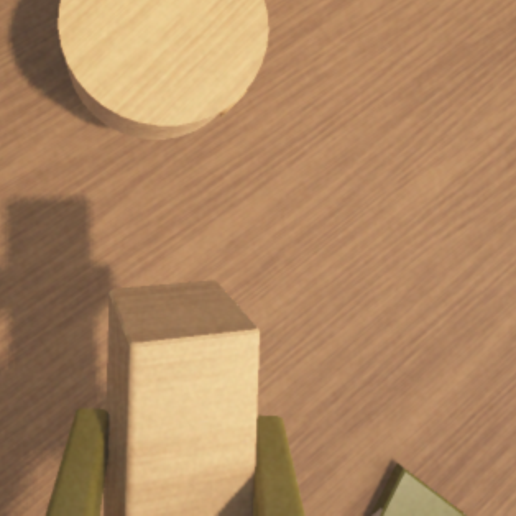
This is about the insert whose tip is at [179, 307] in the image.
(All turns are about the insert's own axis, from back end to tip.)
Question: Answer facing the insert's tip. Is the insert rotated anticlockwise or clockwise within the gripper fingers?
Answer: Anticlockwise
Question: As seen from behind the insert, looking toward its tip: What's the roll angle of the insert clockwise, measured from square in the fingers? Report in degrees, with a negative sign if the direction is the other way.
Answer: +17
